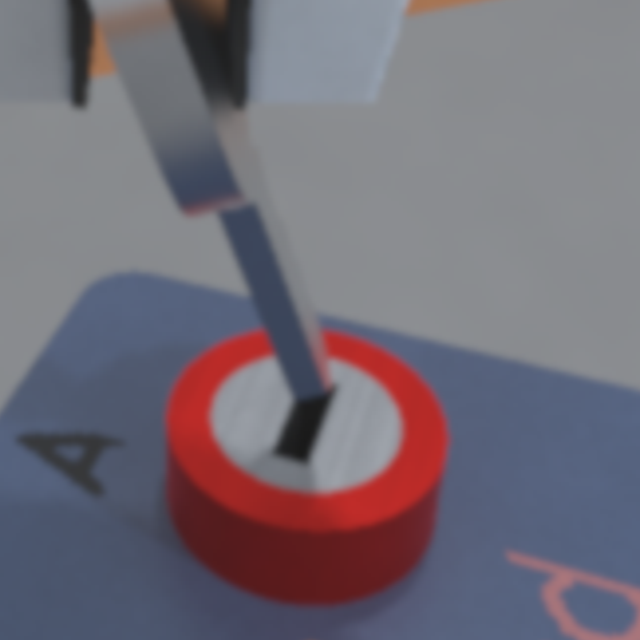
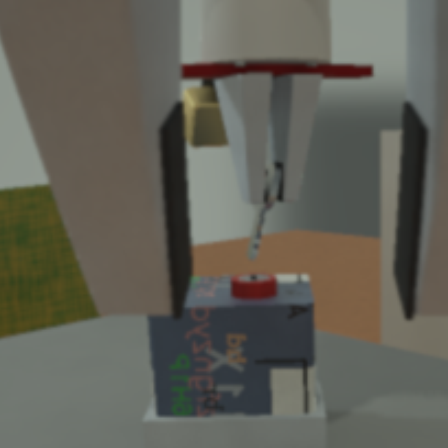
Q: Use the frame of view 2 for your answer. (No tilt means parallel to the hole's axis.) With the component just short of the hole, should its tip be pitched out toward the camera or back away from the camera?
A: Back away from the camera
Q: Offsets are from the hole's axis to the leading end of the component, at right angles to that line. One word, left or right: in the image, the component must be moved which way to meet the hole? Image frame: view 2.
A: right
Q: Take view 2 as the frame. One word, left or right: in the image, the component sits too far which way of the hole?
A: left
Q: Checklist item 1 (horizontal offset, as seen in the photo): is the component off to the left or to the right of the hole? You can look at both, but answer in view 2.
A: Left
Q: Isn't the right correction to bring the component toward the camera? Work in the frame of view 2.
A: Yes
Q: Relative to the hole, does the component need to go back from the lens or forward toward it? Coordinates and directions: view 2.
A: Forward toward the lens, 3 mm.
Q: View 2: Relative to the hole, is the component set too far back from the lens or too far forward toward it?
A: Too far back from the lens, 3 mm.
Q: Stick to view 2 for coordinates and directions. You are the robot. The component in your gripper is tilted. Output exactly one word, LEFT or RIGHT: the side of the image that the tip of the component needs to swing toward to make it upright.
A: RIGHT
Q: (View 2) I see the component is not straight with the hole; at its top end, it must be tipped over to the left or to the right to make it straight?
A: It must be tipped to the left.
